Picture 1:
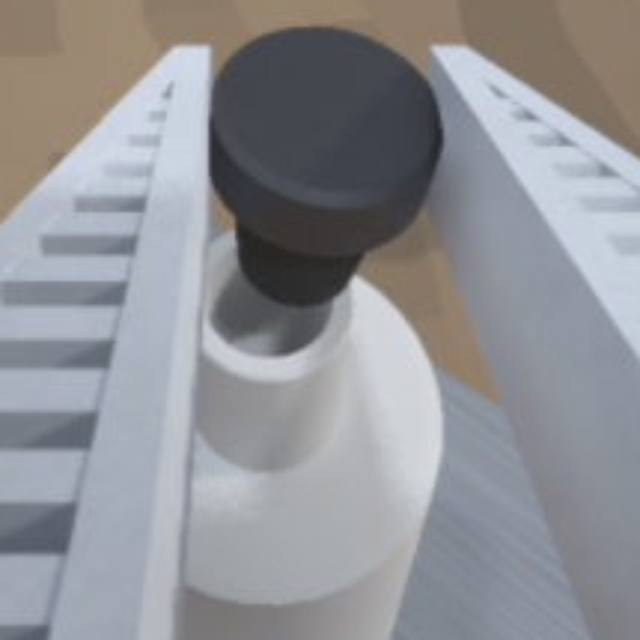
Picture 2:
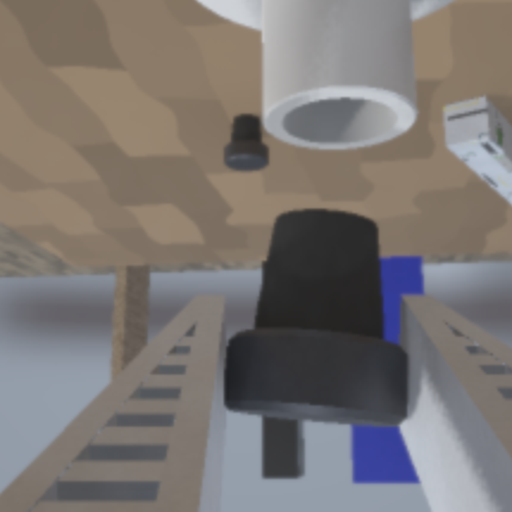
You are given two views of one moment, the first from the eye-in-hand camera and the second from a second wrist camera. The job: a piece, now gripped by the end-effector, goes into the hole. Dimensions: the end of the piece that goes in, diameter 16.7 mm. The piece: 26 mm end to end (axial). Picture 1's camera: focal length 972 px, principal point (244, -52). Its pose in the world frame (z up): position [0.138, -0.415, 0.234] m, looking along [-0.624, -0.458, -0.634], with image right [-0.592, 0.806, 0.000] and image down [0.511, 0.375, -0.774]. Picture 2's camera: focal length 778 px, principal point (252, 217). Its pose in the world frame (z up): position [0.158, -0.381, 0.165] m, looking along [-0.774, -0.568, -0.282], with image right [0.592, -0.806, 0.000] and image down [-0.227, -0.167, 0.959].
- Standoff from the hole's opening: 17.0 mm

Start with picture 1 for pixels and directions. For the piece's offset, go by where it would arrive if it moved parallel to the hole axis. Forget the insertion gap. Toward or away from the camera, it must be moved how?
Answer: Away from the camera

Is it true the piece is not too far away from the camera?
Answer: Yes
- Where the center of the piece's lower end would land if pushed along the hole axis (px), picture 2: (322, 108)
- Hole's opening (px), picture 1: (268, 295)
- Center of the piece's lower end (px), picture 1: (296, 251)
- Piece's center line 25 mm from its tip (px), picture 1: (328, 105)

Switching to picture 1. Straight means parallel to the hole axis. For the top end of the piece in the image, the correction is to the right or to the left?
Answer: left

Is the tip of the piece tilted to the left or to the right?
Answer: The tip is tilted to the left.
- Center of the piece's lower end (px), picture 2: (326, 224)
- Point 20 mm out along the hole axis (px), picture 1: (271, 201)
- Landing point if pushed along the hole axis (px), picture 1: (291, 330)
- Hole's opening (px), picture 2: (339, 122)
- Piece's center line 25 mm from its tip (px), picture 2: (312, 413)

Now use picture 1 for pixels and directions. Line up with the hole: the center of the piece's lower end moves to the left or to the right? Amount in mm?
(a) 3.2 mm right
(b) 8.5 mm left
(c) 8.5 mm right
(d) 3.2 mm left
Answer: d

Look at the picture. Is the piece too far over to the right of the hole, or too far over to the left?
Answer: right
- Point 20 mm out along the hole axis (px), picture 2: (344, 254)

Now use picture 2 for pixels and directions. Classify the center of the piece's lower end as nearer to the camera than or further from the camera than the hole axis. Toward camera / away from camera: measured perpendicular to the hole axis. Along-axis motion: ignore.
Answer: Nearer

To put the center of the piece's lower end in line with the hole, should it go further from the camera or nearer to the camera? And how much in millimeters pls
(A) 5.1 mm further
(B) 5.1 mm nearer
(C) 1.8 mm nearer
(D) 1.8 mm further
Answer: A
